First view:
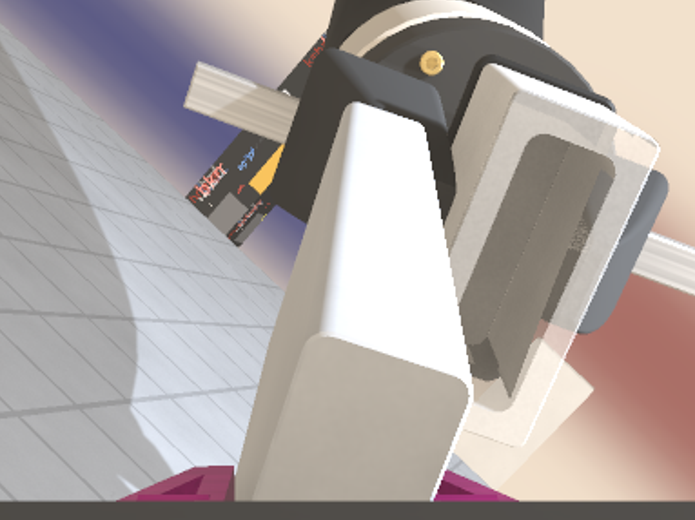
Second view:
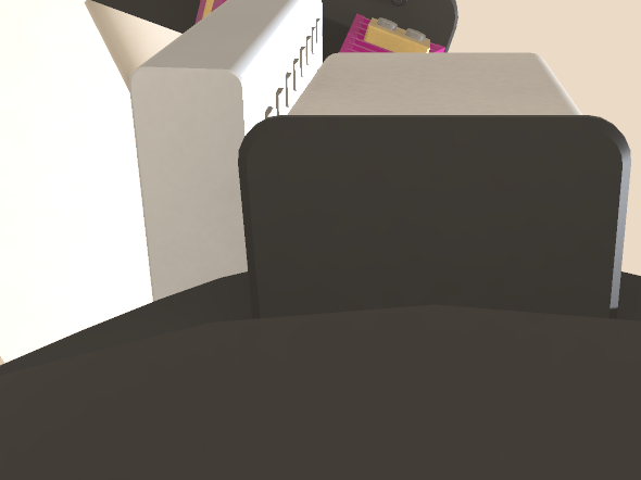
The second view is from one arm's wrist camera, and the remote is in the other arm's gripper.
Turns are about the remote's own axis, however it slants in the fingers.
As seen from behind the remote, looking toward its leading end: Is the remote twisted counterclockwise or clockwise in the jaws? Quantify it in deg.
clockwise, 18 degrees

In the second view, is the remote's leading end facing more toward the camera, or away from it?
toward
